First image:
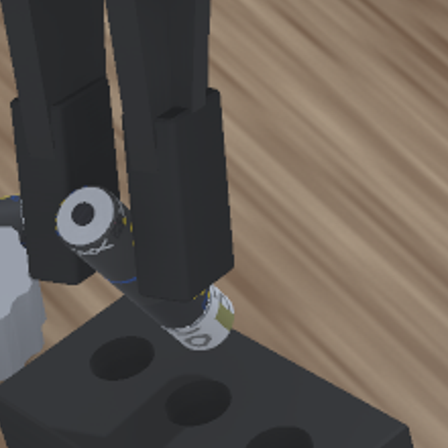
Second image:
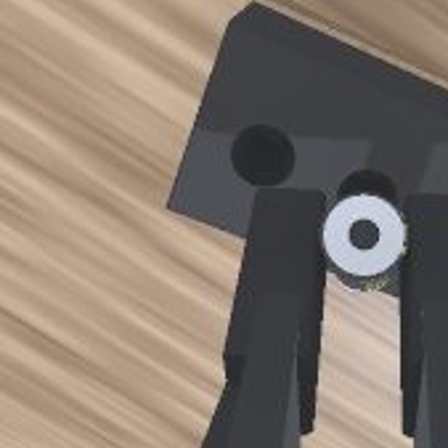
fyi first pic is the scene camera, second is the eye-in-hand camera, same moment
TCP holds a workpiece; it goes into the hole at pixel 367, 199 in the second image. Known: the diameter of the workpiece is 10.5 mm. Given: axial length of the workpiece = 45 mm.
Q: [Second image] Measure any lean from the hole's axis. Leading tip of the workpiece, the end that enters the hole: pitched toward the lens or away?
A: Away
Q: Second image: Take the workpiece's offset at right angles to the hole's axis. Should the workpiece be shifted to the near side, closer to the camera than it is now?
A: Yes
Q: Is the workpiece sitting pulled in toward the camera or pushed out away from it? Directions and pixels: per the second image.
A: Pushed out away from the camera, 8 mm.
